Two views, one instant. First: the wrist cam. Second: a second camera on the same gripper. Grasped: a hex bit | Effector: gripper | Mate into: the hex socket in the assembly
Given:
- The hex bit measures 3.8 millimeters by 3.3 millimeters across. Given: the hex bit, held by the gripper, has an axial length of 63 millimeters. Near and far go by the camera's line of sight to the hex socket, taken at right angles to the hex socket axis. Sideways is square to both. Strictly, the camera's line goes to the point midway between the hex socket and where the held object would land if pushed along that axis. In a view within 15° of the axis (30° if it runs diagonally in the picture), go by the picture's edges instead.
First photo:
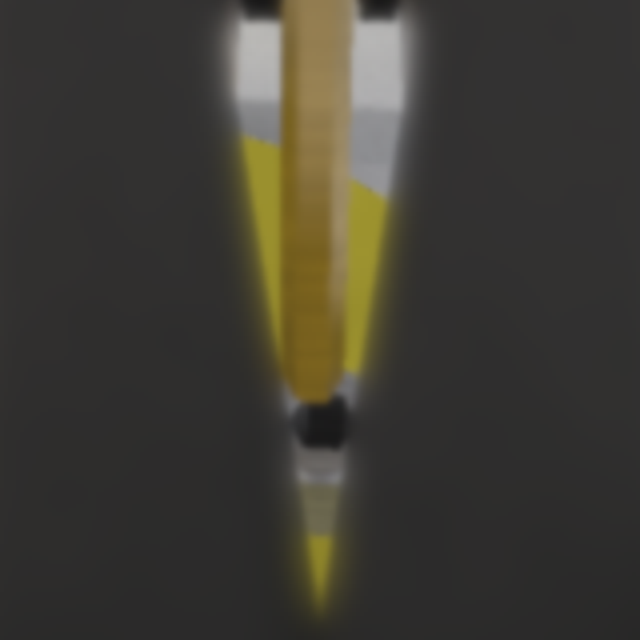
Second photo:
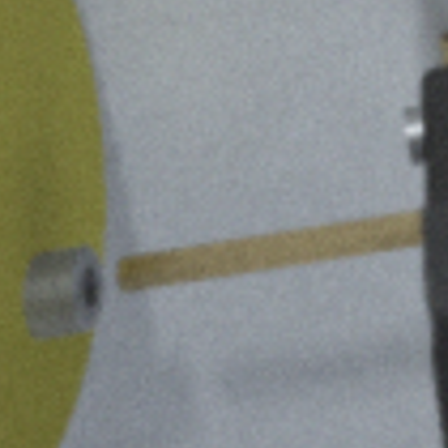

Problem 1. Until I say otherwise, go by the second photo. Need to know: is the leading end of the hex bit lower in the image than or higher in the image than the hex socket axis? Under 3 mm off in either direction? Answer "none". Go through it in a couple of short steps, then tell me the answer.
Leading end at (121,274), hex socket at (91,287)
Gap along the axis ≈ 3.4 mm
Pushed straight in, it lands at (90,279)
Its miss has a component of 7.5 px up in the image
Scale that way ≈ 10.48 px/mm
Offset = 7.5 / 10.48 = 0.7 mm
So: none
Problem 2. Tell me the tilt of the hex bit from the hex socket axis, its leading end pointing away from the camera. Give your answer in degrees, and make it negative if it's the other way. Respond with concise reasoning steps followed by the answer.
If it were straight, the hex bit would be seen about 70° from end-on
It's seen about 70° from end-on
Its back end leans 70 - 70 = 0°
So: 0
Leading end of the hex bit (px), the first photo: (312,379)
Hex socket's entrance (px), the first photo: (323,420)
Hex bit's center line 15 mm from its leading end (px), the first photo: (314,208)
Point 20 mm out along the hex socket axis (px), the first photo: (323,193)
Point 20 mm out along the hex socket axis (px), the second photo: (276,256)
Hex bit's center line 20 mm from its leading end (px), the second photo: (307,245)
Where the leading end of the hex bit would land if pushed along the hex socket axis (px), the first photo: (312,415)
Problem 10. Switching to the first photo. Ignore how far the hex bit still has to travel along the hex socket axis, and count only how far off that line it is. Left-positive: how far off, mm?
0.7 mm
